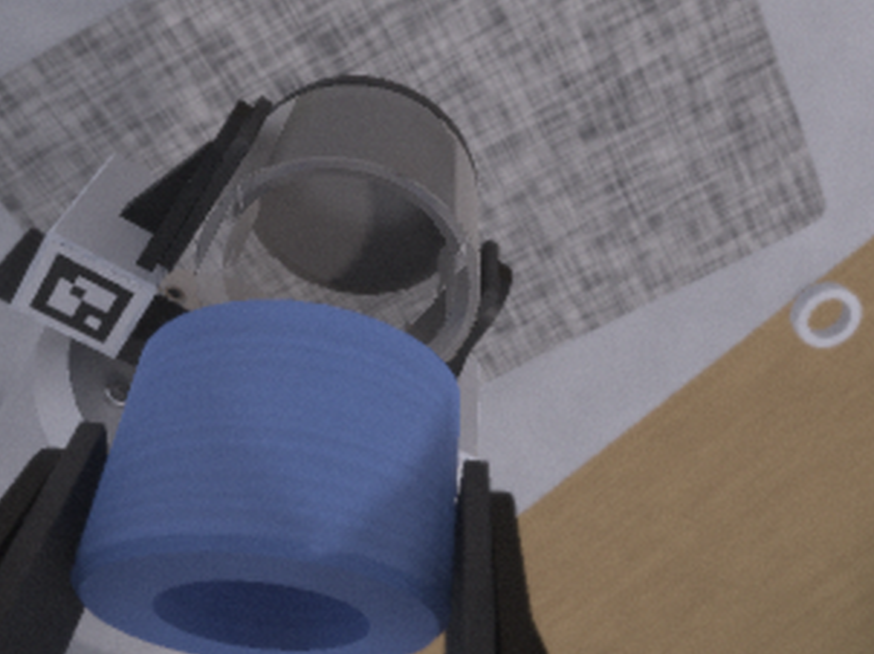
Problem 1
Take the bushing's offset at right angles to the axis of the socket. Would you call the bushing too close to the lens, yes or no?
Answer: Yes
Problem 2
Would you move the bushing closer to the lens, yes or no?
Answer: No
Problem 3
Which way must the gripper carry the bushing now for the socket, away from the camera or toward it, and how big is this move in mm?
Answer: Away from the camera, 8 mm.
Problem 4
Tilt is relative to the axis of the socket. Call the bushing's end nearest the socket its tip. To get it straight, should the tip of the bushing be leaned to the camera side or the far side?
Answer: Lean it 20.1° to the far side.
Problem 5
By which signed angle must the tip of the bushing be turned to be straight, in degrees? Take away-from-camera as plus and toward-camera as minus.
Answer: +20.1°
